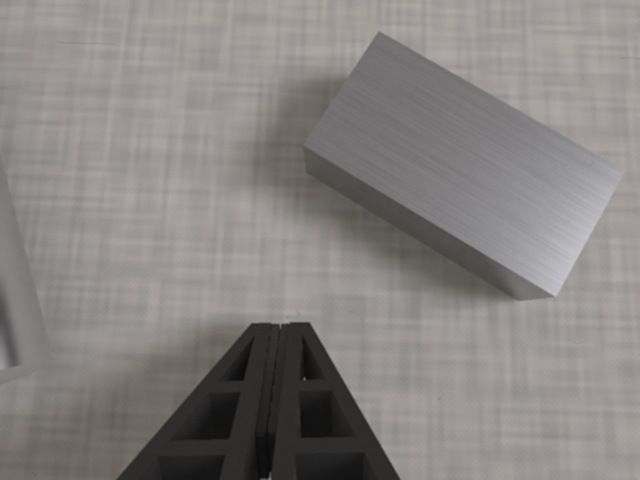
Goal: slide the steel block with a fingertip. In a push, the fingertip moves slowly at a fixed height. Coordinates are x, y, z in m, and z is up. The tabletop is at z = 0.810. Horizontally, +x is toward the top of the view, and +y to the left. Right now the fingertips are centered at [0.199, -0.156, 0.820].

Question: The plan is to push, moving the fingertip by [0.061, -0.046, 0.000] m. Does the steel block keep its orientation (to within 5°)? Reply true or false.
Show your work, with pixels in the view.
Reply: The push goes from [281, 341] to [463, 101].
In the view, it goes mostly up.
The center of mass is at [451, 171].
The push's line passes left of the center of mass.
Pushing up, left of the center of mass, turns it clockwise.
Answer: false
